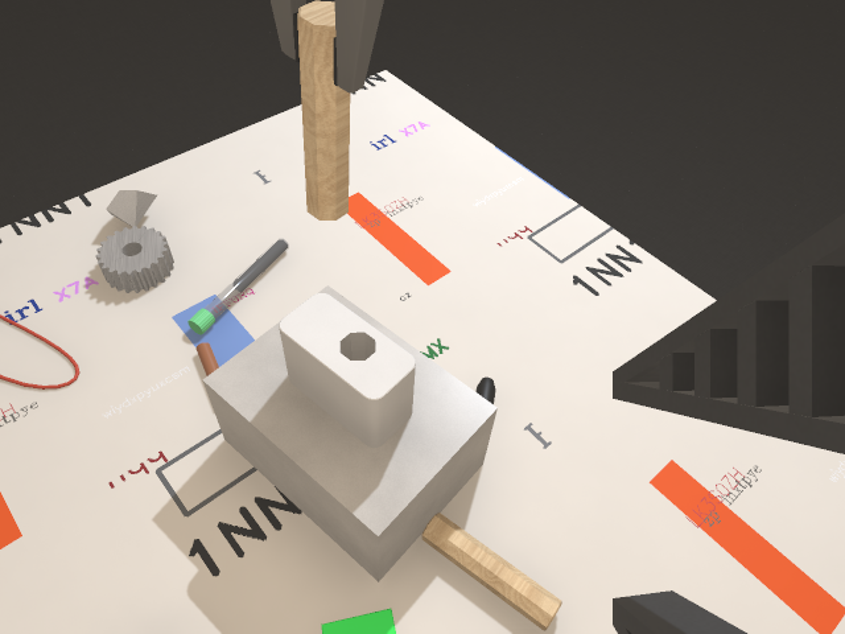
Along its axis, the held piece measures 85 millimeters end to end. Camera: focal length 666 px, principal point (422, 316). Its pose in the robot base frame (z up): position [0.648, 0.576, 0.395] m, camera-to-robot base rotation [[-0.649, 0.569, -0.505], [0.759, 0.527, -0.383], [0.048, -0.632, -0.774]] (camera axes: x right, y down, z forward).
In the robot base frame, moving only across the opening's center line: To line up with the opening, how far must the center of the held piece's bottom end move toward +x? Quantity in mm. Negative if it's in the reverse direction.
0.9

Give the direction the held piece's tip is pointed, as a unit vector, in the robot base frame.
[0.02, -0.05, -1.00]

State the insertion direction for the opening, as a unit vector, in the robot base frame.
[0.00, 0.00, -1.00]

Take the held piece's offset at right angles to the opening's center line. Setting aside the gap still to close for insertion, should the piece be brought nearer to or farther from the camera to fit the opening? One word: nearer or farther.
nearer

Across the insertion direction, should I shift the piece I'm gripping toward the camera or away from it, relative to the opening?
I should shift it toward the camera.

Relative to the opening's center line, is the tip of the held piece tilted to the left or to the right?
Left

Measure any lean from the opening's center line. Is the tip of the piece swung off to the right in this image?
No.

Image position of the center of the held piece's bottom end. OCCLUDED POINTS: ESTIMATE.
(327, 207)

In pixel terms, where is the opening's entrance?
(357, 346)

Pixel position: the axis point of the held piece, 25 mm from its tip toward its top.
(327, 160)

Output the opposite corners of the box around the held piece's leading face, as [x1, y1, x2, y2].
[309, 195, 346, 220]

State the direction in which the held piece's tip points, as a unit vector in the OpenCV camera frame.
[-0.10, 0.62, 0.78]

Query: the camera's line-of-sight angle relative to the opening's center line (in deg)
37°

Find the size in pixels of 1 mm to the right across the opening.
2.0

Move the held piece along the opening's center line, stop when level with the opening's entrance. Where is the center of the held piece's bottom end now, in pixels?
(337, 329)

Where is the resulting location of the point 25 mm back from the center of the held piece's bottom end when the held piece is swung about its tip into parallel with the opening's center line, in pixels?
(324, 160)
